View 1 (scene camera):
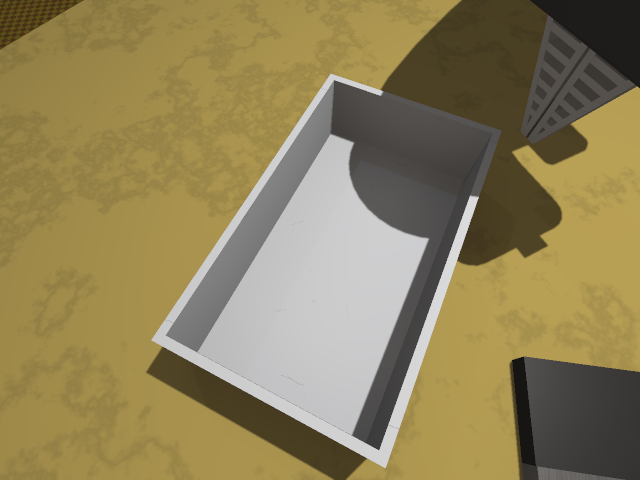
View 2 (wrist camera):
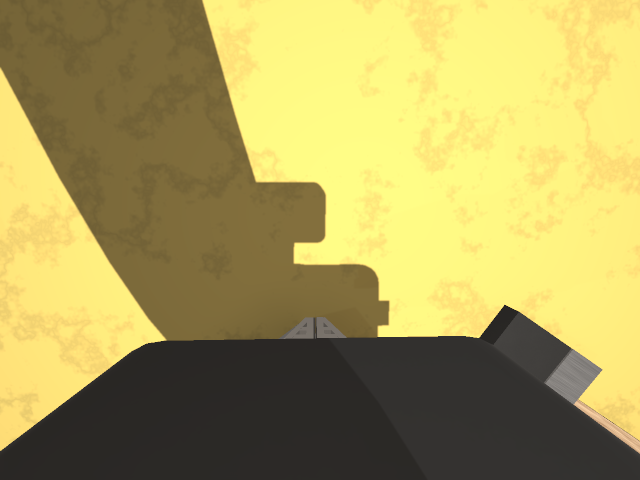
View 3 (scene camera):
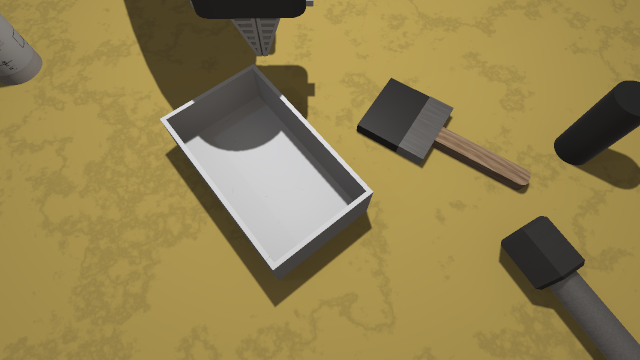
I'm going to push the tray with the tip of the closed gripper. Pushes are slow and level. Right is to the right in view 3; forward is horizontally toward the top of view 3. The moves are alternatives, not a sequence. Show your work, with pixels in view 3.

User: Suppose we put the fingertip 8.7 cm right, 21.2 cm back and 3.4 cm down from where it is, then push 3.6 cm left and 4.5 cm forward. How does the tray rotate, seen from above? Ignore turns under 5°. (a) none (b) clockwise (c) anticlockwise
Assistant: Center of mass: [266, 169]
Path: [357, 282] to [314, 229]
The line of the push goes through the center of mass.
That leaves almost no lever to turn it.
Answer: a

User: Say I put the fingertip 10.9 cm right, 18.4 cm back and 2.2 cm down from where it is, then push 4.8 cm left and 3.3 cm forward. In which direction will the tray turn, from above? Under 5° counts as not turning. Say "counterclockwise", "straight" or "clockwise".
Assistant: Center of mass: [266, 169]
Path: [384, 245] to [326, 207]
Looking along the push, its line passes 0.1 cm left of the center of mass.
That leaves almost no lever to turn it.
Answer: straight
